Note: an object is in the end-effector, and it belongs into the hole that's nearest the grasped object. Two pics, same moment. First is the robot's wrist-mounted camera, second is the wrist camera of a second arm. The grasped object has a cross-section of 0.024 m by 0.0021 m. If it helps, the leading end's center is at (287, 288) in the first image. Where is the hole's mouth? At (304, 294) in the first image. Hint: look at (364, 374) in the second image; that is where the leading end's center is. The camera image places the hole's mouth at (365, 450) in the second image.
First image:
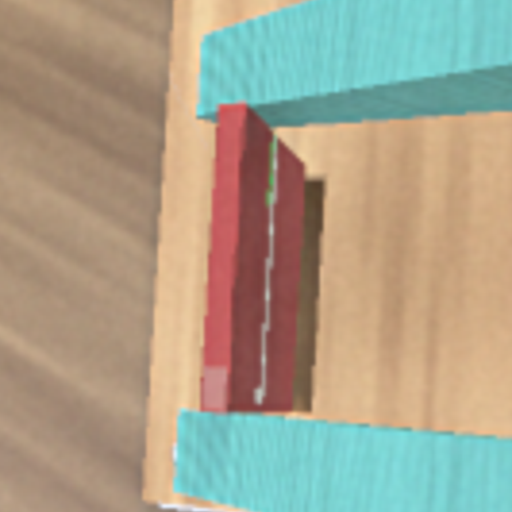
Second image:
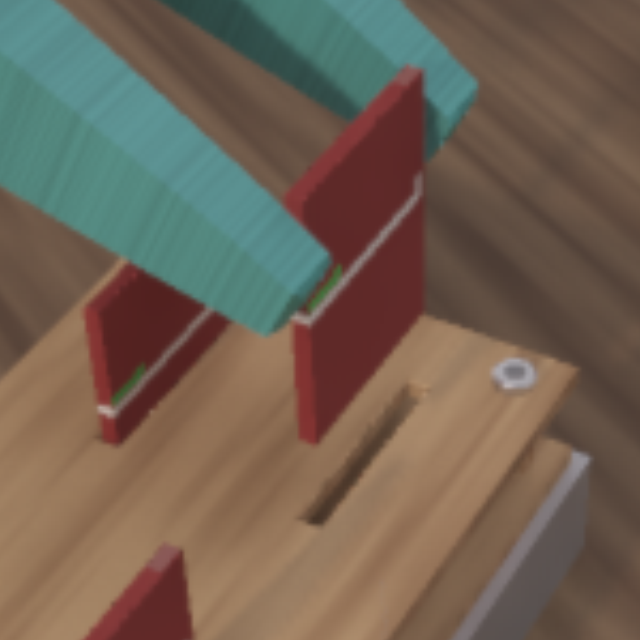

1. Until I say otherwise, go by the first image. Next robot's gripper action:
It's lined up and straight, so slide it straight in.
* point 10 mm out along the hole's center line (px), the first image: (288, 287)
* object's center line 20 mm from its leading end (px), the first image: (250, 270)
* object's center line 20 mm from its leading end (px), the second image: (359, 227)
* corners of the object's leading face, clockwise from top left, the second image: (408, 306), (425, 312), (316, 447), (298, 441)
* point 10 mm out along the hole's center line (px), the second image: (363, 384)
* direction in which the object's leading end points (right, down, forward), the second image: [0.05, 0.72, 0.69]
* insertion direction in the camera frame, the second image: [0.04, 0.72, 0.70]
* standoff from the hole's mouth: 11.2 mm
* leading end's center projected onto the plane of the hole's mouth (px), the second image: (366, 448)
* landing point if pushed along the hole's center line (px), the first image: (304, 297)
